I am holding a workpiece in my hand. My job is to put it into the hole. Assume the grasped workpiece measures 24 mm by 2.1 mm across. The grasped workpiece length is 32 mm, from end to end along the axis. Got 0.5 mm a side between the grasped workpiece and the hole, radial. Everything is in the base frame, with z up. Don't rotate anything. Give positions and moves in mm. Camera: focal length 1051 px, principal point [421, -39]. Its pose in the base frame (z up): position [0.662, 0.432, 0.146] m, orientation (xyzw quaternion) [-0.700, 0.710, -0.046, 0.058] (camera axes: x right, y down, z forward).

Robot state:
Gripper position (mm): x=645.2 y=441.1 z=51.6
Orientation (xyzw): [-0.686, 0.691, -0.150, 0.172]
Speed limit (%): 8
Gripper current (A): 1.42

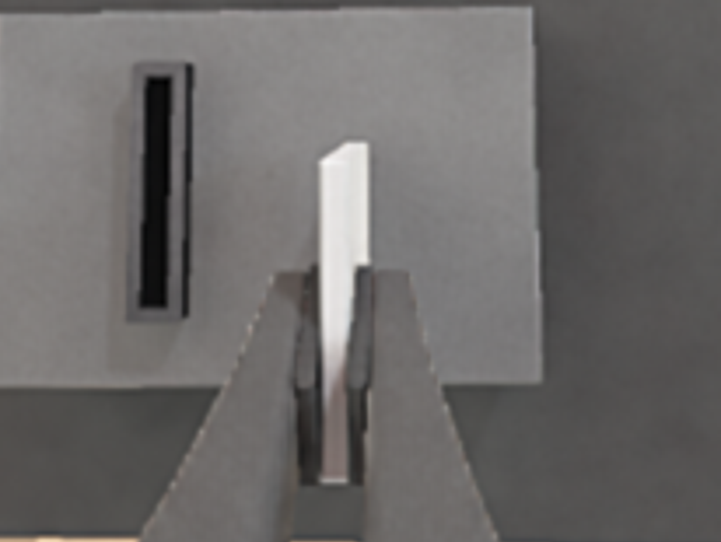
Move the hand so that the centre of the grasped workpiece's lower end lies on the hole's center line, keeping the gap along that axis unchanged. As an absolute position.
x=652.4 y=463.2 z=51.6
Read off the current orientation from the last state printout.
[-0.686, 0.691, -0.150, 0.172]
